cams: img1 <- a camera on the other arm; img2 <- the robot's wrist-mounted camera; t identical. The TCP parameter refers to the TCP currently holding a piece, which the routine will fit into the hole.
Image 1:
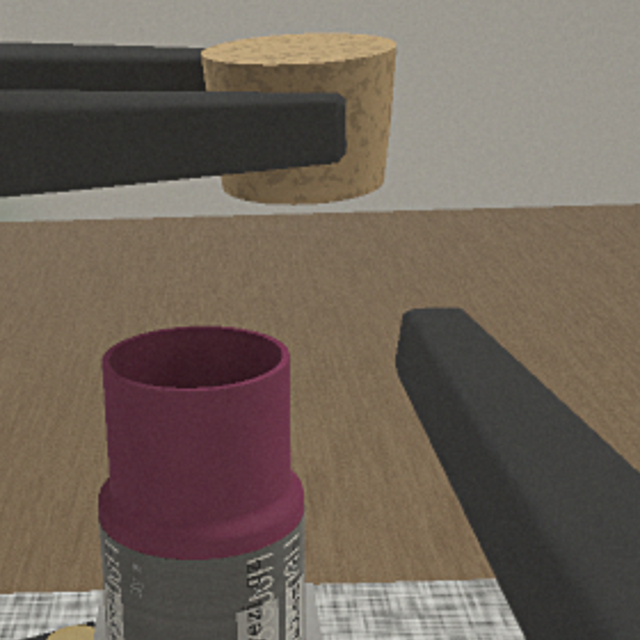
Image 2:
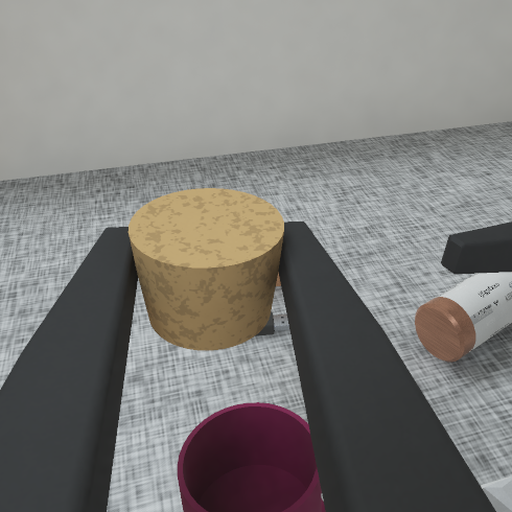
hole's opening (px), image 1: (195, 355)
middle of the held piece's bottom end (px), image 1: (302, 182)
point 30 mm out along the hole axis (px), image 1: (189, 187)
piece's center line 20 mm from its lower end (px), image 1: (299, 63)
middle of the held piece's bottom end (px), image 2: (210, 308)
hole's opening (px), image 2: (250, 458)
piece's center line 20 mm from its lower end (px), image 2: (208, 234)
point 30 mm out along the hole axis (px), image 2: (243, 360)
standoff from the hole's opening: 30 mm
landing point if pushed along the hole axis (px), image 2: (220, 399)
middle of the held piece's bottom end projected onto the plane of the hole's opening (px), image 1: (304, 345)
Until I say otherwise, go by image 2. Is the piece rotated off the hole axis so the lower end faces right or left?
left
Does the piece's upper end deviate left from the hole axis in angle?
no
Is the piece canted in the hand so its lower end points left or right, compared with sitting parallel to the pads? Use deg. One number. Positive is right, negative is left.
0
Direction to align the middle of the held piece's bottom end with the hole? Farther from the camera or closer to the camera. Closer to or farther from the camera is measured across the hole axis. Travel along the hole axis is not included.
closer
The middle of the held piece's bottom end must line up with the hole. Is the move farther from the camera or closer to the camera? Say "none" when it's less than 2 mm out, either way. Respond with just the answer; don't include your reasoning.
closer
